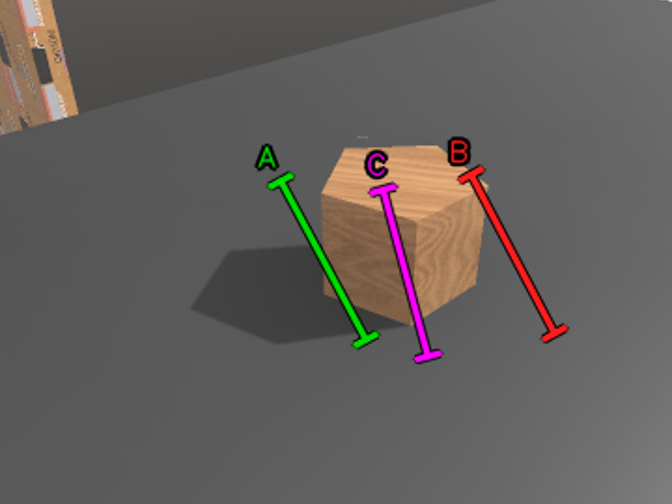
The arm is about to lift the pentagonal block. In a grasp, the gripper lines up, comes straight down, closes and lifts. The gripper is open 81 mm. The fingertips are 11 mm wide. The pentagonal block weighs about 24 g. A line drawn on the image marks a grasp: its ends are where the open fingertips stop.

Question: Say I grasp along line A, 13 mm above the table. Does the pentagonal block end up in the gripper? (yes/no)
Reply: no
